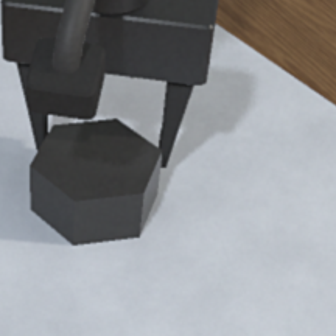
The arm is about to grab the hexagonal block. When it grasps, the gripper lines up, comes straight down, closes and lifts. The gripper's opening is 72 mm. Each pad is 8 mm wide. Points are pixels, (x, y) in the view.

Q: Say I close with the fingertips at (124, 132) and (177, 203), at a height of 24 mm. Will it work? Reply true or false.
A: false
